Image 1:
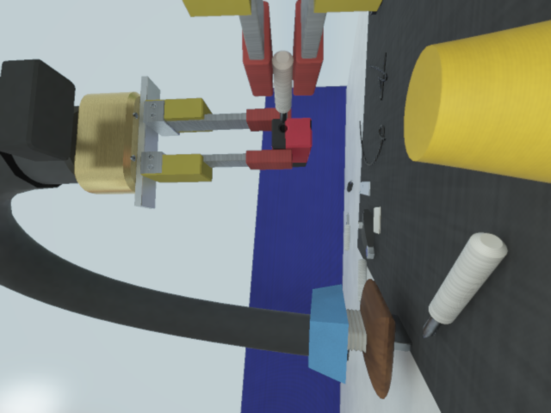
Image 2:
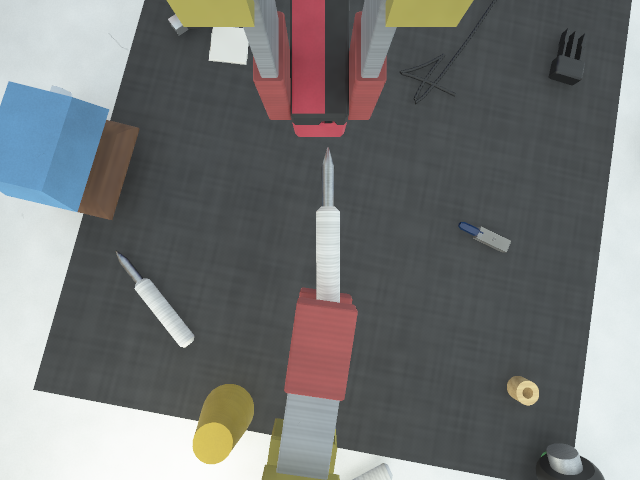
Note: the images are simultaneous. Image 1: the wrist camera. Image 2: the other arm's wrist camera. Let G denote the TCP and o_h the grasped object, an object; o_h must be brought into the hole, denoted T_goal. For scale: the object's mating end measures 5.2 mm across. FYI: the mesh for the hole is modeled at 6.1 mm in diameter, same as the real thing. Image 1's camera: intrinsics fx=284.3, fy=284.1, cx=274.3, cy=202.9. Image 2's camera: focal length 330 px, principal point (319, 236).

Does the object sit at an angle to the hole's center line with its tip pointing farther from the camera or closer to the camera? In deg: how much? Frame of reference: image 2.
0°
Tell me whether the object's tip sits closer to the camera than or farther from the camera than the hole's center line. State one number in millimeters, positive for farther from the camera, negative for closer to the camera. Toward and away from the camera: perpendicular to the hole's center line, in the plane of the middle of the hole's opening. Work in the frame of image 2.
0.0
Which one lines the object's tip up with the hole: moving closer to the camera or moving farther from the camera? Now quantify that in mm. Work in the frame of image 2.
0.0 mm
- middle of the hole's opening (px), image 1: (283, 127)
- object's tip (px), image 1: (283, 122)
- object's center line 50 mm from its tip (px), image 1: (283, 85)
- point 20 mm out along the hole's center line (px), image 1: (283, 116)
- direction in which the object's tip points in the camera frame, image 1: [0.04, 0.12, 0.99]
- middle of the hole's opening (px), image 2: (328, 124)
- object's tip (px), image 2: (327, 147)
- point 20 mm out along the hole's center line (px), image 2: (327, 172)
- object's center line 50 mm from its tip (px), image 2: (328, 267)
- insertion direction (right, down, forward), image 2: [0.00, -1.00, -0.04]
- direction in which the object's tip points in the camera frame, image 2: [0.00, -1.00, -0.03]
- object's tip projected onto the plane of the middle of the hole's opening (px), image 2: (328, 124)
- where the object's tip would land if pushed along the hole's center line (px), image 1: (283, 127)
